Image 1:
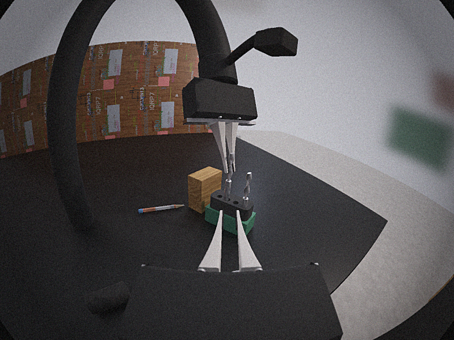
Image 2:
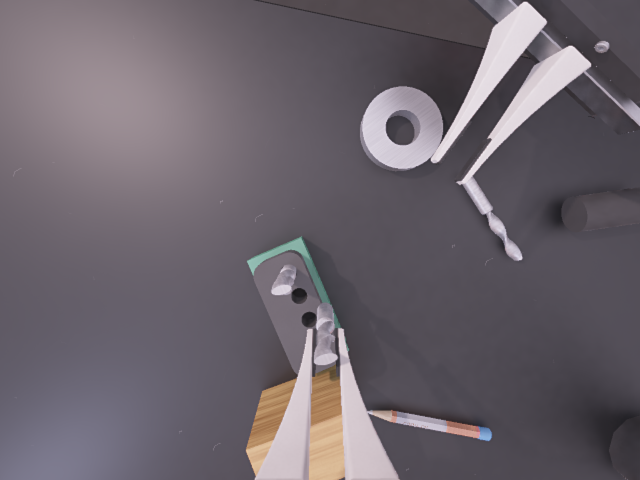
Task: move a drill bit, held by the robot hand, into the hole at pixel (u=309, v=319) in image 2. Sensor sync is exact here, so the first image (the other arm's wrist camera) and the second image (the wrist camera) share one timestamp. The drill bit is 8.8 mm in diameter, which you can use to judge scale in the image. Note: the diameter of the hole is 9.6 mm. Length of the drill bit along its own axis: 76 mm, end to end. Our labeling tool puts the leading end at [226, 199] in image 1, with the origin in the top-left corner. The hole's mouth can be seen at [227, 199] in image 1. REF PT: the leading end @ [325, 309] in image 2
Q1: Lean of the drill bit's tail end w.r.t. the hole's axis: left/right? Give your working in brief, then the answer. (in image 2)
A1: Leading end at [325, 309]
50 mm back along its center line: [325, 337]
If it were straight, that would be at [330, 336]
The difference has a component of 4.6 px left
At about 2.29 px/mm, that's 4.6 / 2.29 = 2.0 mm
Its tail end leans asin(2.0 / 50) = 2° that way, so its leading end points right
=> Left

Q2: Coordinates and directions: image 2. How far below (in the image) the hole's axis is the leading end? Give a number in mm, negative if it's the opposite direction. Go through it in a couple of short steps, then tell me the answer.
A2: Leading end at [325, 309], hole at [309, 319]
Gap along the axis ≈ 6.5 mm
Pushed straight in, it lands at [324, 307]
Its miss has a component of 12.5 px up in the image
Scale that way ≈ 1.67 px/mm
Offset = 12.5 / 1.67 = 7.5 mm
=> -7.5
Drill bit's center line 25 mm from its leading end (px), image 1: [227, 185]
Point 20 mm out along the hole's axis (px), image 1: [228, 188]
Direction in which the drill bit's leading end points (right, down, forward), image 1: [-0.11, 0.92, 0.36]
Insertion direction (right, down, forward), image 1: [-0.08, 0.92, 0.39]
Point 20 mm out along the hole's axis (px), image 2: [309, 329]
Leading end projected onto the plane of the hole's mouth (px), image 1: [225, 203]

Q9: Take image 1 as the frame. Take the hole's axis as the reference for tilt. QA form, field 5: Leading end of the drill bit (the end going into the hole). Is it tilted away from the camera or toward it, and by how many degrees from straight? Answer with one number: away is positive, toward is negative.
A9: -2°
